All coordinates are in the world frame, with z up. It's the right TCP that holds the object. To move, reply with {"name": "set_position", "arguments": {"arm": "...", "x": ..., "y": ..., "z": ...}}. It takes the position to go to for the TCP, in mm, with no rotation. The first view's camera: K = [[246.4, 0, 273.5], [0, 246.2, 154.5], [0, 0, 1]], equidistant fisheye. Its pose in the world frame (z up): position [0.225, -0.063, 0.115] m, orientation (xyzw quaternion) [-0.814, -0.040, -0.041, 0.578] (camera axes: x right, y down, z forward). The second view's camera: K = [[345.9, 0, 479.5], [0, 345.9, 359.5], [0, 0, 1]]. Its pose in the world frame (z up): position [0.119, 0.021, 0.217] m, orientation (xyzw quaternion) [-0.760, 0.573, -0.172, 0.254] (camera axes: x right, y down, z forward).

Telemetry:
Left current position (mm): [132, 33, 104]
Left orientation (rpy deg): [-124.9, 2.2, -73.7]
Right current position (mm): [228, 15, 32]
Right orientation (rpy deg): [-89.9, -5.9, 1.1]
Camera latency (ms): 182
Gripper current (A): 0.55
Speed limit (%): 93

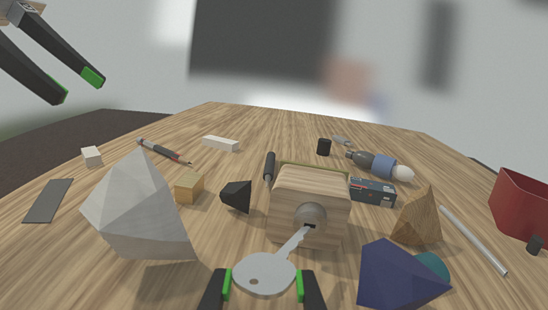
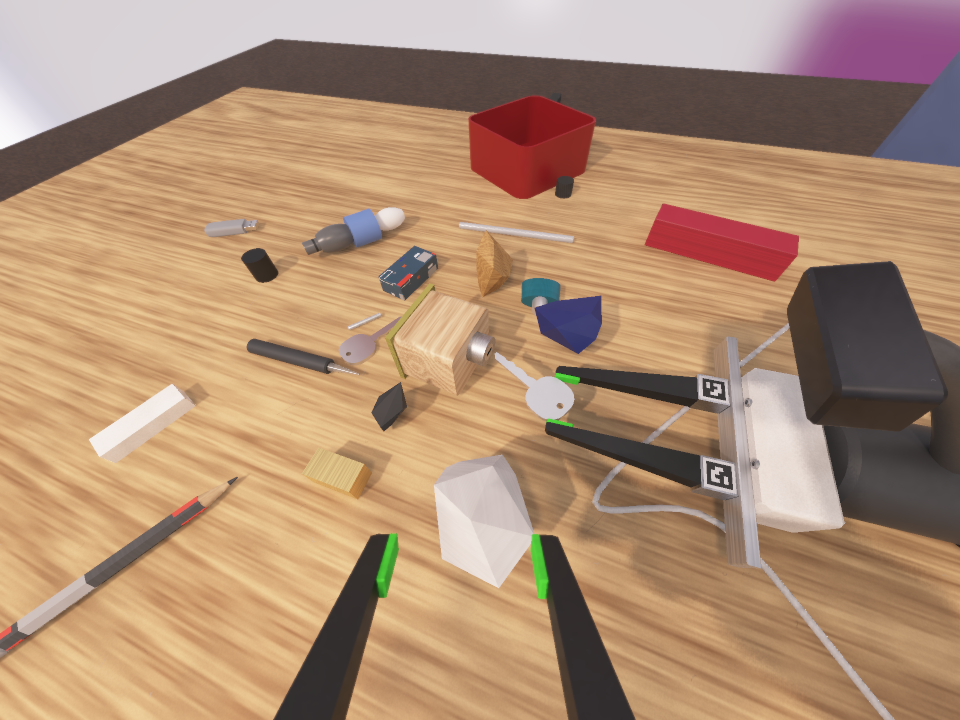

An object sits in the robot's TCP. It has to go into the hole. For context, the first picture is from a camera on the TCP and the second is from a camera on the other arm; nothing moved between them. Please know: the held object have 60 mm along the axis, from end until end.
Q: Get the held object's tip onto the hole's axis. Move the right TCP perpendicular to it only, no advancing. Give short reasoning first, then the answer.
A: Now at [228, 15, 32]
Move by [1, 0, -2]
x: 228 + 1 = 229
y: 15 + 0 = 15
z: 32 - 2 = 30
So: {"name": "set_position", "arguments": {"arm": "right", "x": 229, "y": 15, "z": 30}}
